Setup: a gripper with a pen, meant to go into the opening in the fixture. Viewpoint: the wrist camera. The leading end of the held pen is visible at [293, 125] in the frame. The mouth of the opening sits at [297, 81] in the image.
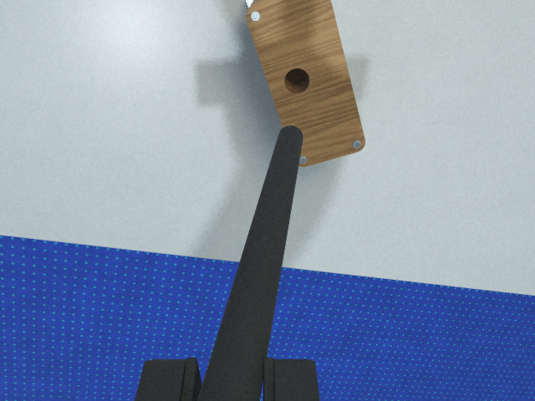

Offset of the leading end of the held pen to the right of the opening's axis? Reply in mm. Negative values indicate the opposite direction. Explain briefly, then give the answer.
Leading end at [293, 125], opening at [297, 81]
Gap along the axis ≈ 84.6 mm
Pushed straight in, it lands at [292, 72]
Its miss has a component of 5.1 px to the left
Scale that way ≈ 1.77 px/mm
Offset = 5.1 / 1.77 = 2.9 mm
Answer: -2.9
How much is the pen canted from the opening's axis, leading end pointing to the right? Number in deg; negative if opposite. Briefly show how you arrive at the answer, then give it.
Leading end at [293, 125]
50 mm back along its center line: [280, 182]
If it were straight, that would be at [294, 185]
The difference has a component of 14.7 px to the left
At about 3.35 px/mm, that's 14.7 / 3.35 = 4.4 mm
Its tail end leans asin(4.4 / 50) = 5° that way, so its leading end points to the right
Answer: +5
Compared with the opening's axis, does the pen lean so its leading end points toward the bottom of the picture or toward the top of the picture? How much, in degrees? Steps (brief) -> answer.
Leading end at [293, 125]
50 mm back along its center line: [280, 182]
If it were straight, that would be at [294, 185]
The difference has a component of 2.2 px toward the top of the picture
At about 2.95 px/mm, that's 2.2 / 2.95 = 0.7 mm
Its tail end leans asin(0.7 / 50) = 1° that way, so its leading end points toward the bottom of the picture
Answer: 1° down
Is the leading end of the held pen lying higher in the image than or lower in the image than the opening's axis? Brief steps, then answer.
Leading end at [293, 125], opening at [297, 81]
Gap along the axis ≈ 84.6 mm
Pushed straight in, it lands at [292, 72]
Its miss has a component of 9.0 px toward the top of the picture
Scale that way ≈ 1.77 px/mm
Offset = 9.0 / 1.77 = 5.1 mm
Answer: higher
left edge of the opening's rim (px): [284, 81]
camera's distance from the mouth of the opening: 25.9 cm
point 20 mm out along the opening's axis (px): [297, 91]
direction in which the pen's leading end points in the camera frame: [0.14, -0.49, 0.86]
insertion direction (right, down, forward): [0.05, -0.51, 0.86]
